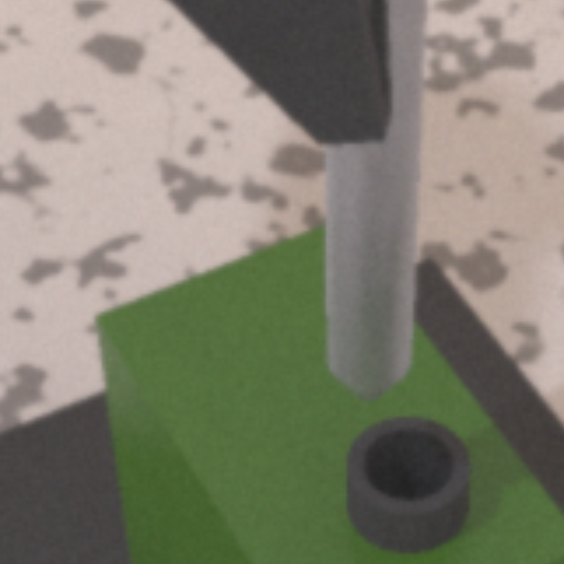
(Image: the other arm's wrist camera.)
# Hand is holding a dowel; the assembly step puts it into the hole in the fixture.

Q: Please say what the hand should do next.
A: Shift the dowel 3.5 mm to the right and 0.7 mm away from the viewer. Then push it straight in.
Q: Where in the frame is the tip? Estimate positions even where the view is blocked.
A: [368, 388]
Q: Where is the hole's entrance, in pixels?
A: [408, 464]
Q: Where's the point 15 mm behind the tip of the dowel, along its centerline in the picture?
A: [370, 273]
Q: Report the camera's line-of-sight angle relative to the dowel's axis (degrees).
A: 38.6°
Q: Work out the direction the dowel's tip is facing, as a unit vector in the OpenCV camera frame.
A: [0.02, 0.61, 0.79]
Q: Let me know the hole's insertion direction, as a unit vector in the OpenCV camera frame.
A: [0.03, 0.64, 0.77]
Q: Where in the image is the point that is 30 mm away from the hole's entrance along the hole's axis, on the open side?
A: [411, 231]
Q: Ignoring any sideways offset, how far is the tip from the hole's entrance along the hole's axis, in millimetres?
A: 11.5 mm
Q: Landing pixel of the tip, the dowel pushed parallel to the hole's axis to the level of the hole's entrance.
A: [369, 470]
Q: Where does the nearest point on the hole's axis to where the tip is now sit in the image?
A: [409, 381]
